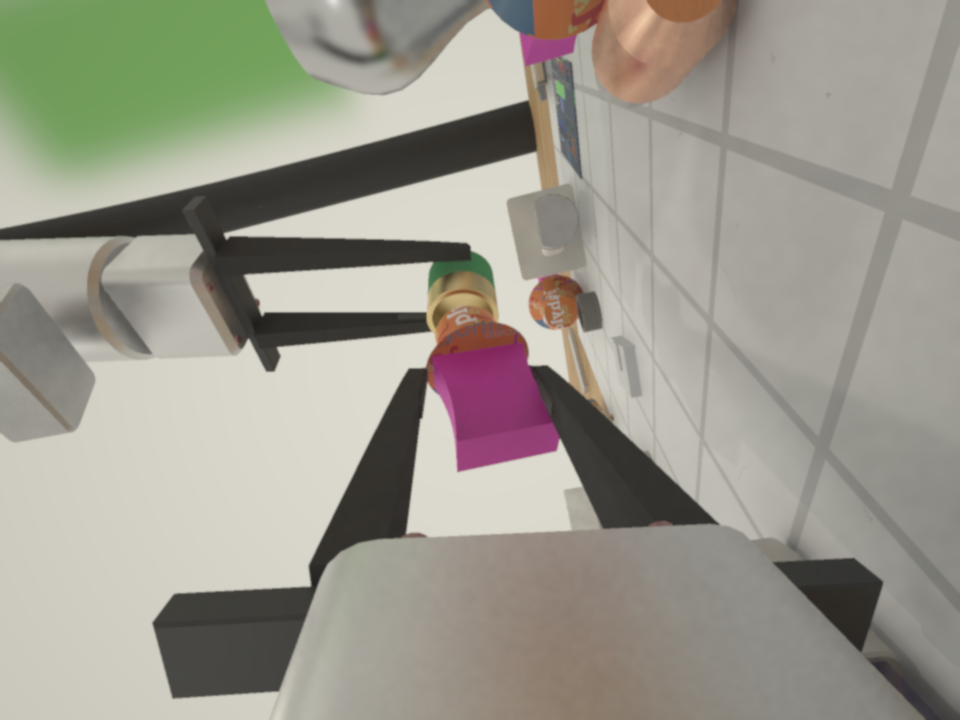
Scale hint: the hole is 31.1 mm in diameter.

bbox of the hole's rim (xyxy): [432, 293, 493, 341]
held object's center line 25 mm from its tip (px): [477, 362]
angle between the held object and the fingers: 28 degrees
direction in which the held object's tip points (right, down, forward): [-0.26, -0.65, 0.71]
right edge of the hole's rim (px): [493, 317]
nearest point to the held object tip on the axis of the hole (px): [464, 337]
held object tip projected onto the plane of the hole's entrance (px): [463, 309]

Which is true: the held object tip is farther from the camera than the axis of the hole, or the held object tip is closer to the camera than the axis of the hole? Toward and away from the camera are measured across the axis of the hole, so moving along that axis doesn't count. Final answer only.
closer

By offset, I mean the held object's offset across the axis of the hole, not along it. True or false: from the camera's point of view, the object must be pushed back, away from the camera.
True
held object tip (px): [464, 327]

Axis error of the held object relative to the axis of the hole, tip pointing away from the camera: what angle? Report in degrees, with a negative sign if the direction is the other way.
2

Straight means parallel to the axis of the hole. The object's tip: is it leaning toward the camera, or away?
away
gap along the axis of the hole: 14.3 mm
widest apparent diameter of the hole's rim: 61 px
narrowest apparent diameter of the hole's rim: 47 px
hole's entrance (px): [463, 318]

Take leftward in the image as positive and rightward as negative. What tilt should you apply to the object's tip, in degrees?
-11°

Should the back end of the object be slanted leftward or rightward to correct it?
It should be slanted leftward.
